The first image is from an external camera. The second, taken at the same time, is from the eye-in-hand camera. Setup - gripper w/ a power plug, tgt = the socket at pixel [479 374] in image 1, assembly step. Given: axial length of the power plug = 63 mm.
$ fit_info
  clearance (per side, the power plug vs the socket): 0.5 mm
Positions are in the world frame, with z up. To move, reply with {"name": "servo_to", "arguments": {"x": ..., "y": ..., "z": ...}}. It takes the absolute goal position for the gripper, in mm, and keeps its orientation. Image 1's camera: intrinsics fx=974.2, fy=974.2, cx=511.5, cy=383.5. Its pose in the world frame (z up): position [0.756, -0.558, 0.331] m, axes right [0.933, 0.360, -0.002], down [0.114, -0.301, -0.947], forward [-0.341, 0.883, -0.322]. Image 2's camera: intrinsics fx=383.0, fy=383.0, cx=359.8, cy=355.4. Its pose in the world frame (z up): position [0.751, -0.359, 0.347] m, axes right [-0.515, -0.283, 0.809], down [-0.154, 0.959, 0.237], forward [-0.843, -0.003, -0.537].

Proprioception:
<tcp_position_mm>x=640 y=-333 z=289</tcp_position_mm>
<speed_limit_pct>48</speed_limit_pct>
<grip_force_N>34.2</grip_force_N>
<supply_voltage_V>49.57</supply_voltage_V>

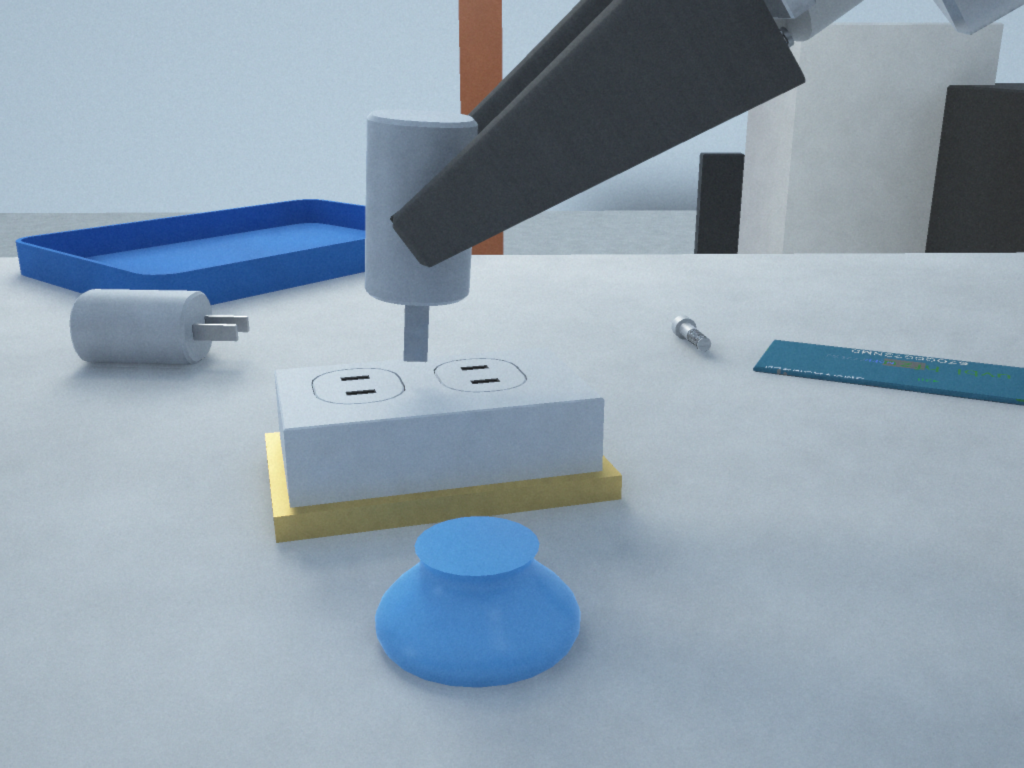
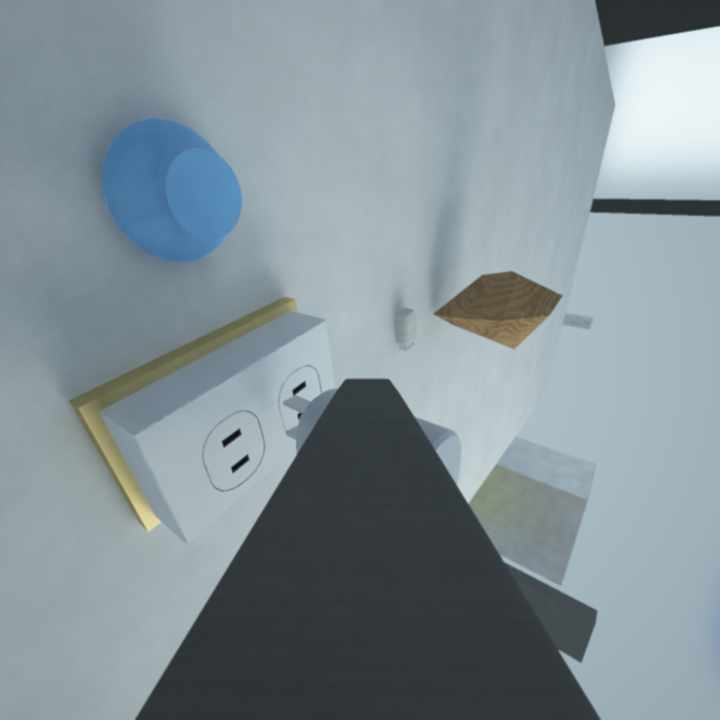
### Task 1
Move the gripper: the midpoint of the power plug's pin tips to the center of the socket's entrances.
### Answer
{"name": "servo_to", "arguments": {"x": 652, "y": -316, "z": 279}}

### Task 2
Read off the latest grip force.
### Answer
34.2 N
